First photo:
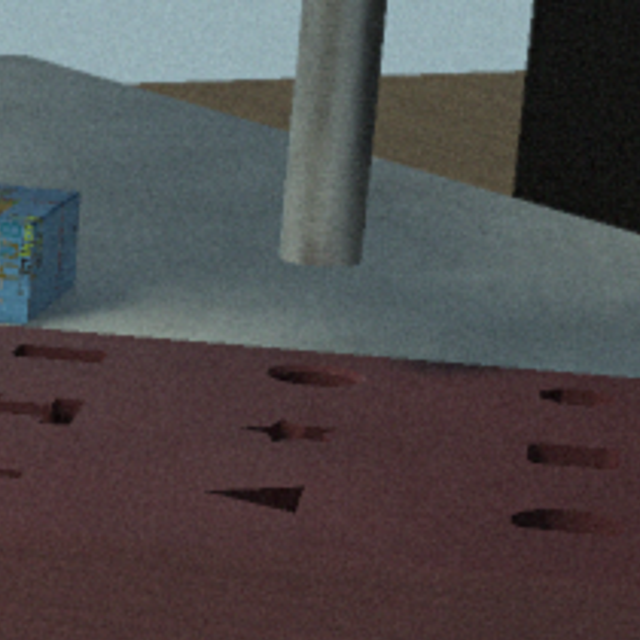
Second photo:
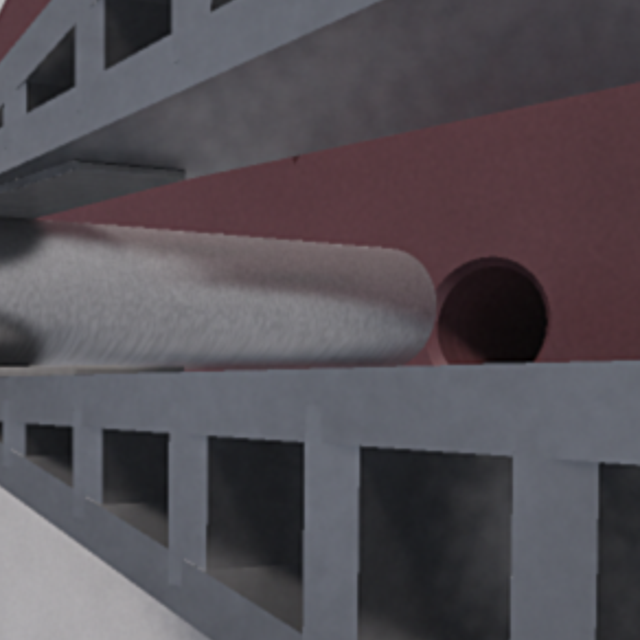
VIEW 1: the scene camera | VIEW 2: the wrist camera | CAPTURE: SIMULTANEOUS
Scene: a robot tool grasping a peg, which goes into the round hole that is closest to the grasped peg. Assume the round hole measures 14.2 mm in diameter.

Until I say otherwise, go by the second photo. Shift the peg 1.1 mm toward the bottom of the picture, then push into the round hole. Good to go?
Yes. It's already straight, so go ahead.
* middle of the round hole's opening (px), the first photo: (315, 375)
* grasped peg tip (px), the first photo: (320, 259)
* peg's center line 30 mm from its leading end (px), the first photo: (338, 71)
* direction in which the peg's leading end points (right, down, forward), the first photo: [-0.05, 0.93, 0.35]
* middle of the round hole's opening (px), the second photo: (484, 325)
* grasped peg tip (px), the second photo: (382, 310)
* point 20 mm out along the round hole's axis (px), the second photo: (375, 319)
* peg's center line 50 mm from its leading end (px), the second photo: (18, 294)
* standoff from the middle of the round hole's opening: 19.2 mm
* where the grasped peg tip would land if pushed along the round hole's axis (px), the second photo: (486, 316)
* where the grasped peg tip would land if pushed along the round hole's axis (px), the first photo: (309, 375)
